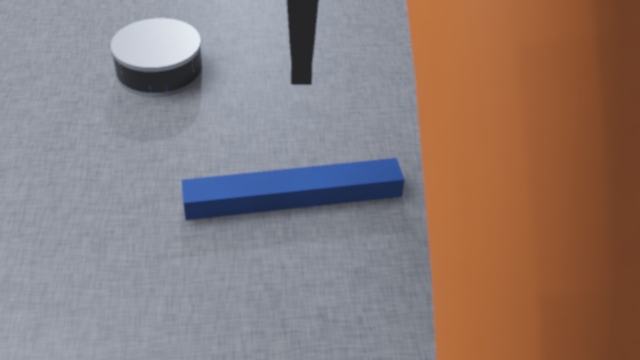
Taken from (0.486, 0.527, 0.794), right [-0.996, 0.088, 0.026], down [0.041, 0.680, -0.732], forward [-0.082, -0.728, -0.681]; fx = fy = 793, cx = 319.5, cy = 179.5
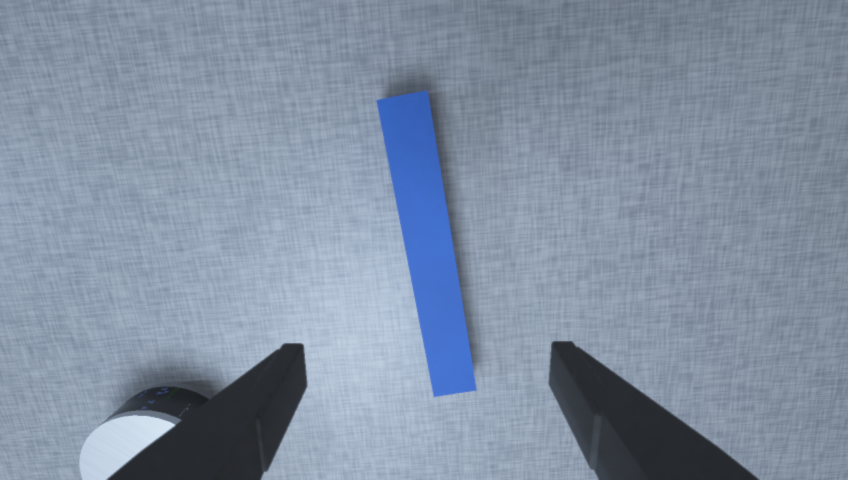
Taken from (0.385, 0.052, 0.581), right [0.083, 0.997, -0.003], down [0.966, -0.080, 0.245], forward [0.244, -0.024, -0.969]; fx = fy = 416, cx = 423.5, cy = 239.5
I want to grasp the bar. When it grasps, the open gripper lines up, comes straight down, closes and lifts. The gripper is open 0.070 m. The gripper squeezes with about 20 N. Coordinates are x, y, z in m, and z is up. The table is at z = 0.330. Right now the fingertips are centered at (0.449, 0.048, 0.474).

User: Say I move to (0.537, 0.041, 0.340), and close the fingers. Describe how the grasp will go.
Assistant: It's held firmly, and lifts cleanly.

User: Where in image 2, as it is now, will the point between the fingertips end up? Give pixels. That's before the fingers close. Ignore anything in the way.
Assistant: (426, 376)

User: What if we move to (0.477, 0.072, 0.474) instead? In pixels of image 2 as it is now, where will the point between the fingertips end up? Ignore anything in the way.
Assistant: (514, 442)

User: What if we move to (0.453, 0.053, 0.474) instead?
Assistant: (447, 375)

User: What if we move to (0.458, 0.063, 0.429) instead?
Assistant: (467, 321)

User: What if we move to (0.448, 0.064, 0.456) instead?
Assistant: (475, 329)
